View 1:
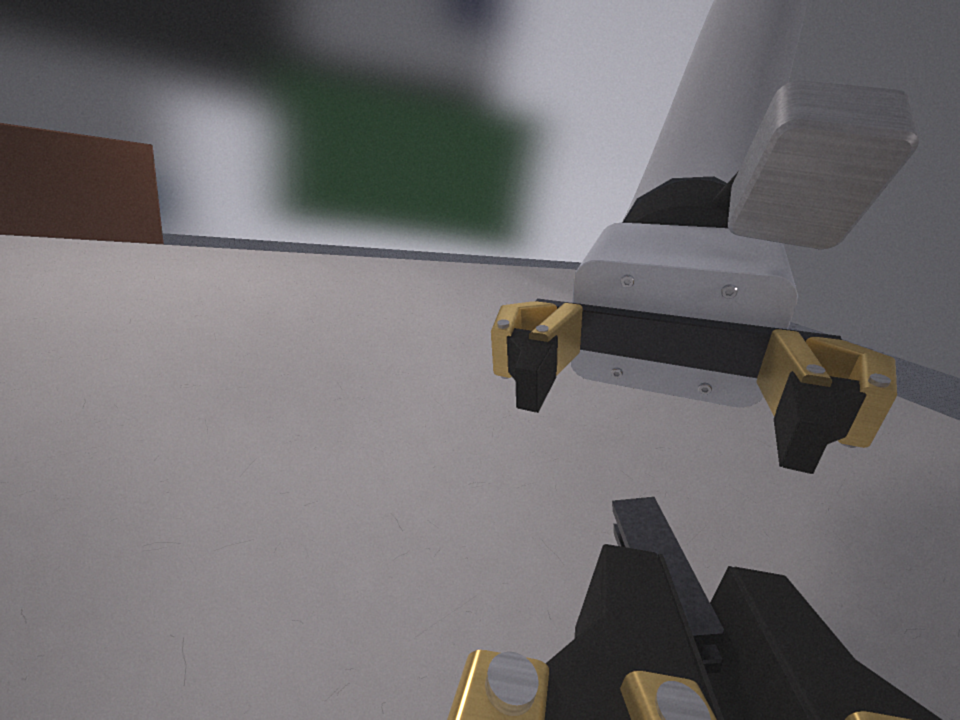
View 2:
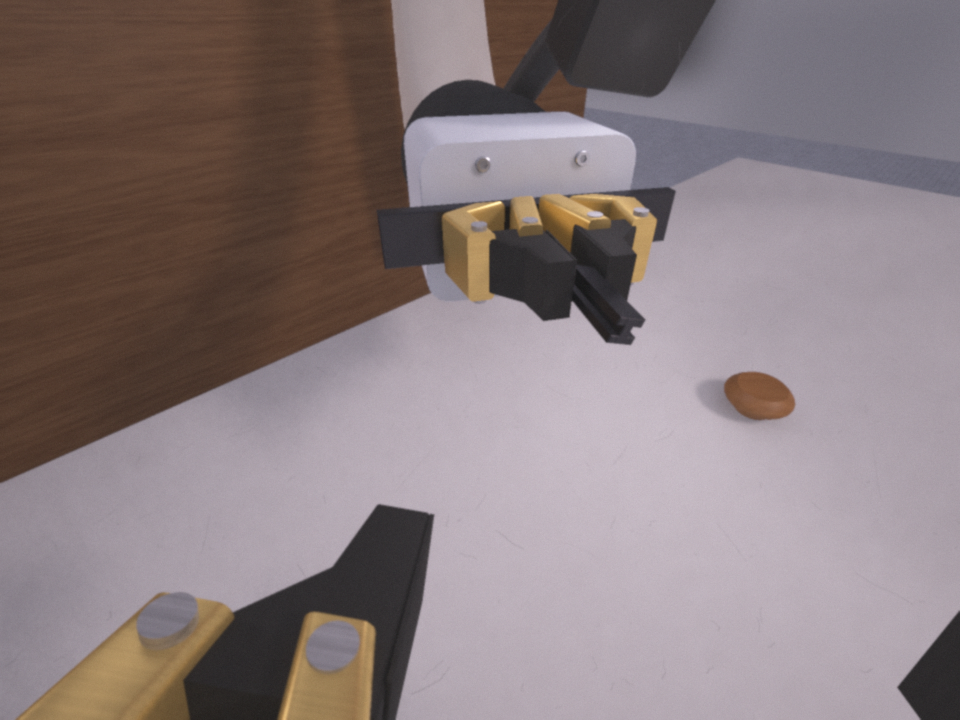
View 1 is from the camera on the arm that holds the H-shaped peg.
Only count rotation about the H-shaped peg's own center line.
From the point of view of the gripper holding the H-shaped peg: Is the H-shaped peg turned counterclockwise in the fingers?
yes
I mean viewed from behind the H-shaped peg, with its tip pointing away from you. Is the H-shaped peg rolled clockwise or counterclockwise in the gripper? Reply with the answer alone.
counterclockwise
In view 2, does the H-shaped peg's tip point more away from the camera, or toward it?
toward
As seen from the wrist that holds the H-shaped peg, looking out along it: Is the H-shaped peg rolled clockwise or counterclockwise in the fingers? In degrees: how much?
counterclockwise, 17°
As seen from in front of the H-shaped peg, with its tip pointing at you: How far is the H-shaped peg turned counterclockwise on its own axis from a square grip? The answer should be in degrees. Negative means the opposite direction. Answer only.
-17
